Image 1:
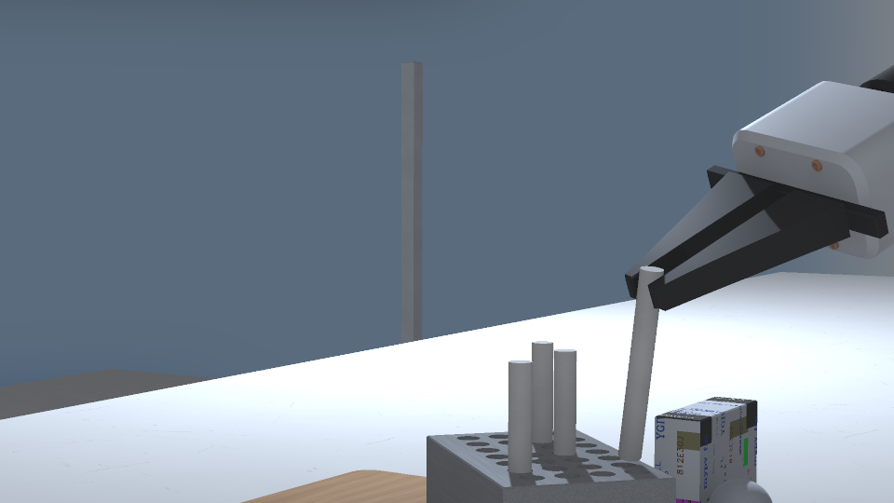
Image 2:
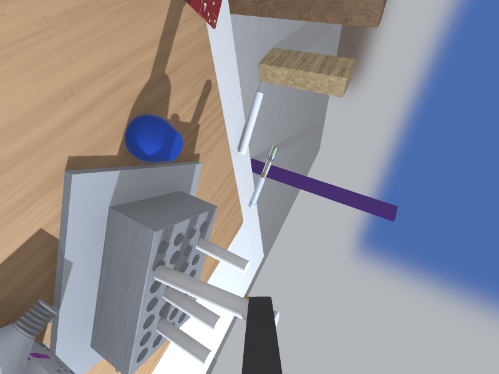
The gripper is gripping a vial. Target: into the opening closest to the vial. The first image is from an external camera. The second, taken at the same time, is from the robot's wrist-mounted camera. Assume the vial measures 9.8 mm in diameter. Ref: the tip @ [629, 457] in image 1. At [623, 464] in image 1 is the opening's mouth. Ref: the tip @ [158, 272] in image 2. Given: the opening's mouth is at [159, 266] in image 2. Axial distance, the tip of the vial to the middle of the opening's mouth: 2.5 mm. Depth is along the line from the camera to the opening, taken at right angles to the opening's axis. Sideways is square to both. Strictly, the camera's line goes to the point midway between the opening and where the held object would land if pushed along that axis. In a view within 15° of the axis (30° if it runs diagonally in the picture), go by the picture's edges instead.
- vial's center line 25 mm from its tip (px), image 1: [636, 400]
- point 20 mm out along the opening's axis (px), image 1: [623, 417]
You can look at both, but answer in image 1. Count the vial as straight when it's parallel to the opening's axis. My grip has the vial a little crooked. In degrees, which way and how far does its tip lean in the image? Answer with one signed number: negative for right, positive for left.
6°
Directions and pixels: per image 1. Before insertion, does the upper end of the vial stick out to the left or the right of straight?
right
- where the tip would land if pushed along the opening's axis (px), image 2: [156, 270]
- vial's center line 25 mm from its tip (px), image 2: [189, 285]
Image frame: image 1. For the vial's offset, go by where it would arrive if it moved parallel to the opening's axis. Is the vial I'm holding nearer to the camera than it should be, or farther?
It's farther than it should be.
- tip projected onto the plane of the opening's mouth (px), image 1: [629, 463]
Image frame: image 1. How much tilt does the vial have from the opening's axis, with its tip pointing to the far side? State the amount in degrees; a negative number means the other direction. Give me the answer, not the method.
8
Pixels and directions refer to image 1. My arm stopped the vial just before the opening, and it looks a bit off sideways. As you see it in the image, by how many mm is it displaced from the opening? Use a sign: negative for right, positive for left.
-3 mm
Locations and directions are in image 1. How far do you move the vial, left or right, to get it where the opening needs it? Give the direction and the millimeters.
3 mm left
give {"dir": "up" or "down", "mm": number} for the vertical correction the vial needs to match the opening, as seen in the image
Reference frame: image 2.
{"dir": "up", "mm": 3}
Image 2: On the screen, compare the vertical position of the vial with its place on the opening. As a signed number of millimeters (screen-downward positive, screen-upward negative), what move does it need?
-3 mm
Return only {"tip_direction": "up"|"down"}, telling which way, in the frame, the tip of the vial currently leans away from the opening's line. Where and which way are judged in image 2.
{"tip_direction": "down"}
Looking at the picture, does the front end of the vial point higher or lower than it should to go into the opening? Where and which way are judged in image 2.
lower
